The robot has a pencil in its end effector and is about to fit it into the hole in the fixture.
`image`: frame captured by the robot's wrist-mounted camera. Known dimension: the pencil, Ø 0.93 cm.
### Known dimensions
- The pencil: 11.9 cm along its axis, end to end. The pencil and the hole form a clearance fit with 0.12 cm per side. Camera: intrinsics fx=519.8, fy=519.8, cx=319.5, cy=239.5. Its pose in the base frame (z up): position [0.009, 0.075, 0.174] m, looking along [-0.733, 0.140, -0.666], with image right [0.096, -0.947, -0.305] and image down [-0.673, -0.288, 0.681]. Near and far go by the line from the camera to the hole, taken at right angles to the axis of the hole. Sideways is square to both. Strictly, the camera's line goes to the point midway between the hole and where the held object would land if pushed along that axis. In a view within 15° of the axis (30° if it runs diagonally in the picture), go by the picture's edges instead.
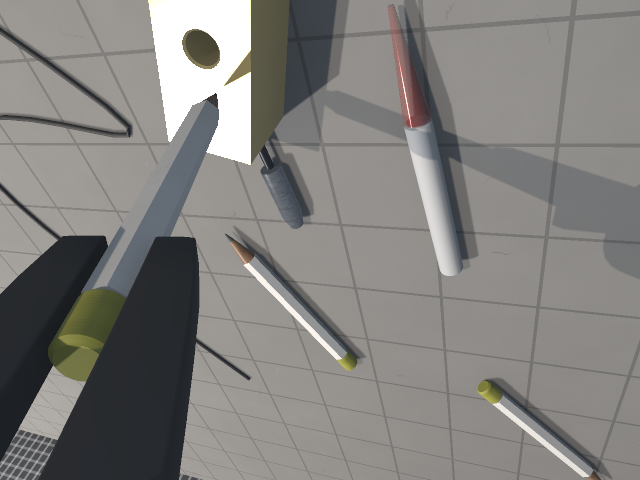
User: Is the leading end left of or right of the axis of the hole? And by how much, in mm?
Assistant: right, 12.6 mm

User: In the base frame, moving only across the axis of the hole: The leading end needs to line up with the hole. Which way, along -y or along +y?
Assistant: +y

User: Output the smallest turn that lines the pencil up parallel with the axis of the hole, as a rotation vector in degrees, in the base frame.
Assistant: [-17, -14, 0]
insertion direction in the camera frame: [0.31, -0.68, 0.67]

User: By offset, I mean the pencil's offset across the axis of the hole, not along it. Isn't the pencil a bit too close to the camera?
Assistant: No
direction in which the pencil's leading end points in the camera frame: [-0.01, -0.55, 0.83]
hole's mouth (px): (201, 49)
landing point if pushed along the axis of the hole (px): (219, 90)
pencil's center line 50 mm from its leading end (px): (183, 157)

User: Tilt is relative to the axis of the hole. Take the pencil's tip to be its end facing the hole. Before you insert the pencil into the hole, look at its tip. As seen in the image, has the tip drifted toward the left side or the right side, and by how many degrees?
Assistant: The left side, 4 degrees

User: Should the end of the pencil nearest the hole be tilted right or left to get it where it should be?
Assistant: right

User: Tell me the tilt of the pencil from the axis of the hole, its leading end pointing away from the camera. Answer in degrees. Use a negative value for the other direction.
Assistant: 21

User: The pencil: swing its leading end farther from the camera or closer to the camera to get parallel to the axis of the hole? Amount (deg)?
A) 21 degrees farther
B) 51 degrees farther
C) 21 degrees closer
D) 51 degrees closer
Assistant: C
